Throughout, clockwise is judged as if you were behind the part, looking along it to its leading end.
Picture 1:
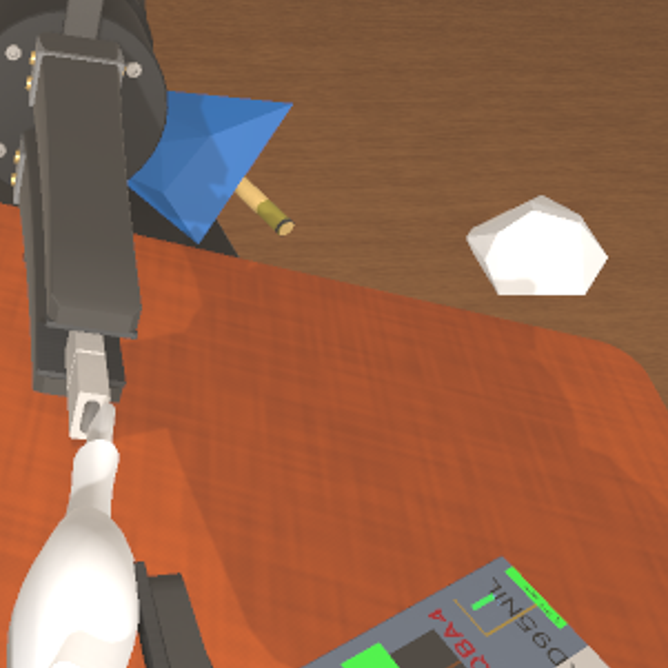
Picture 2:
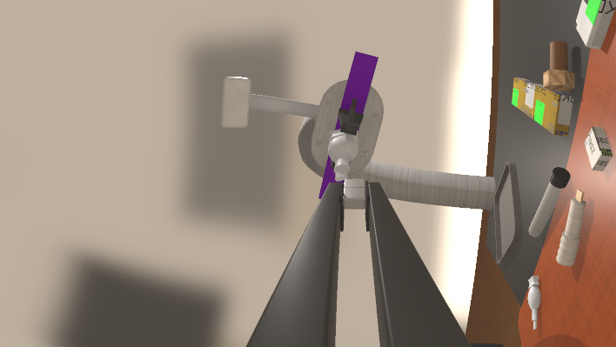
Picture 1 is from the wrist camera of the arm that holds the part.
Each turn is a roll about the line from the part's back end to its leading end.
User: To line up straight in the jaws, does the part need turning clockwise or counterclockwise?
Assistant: counterclockwise
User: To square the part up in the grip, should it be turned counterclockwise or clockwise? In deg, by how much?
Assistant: counterclockwise, 30°
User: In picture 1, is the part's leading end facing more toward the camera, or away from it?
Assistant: away
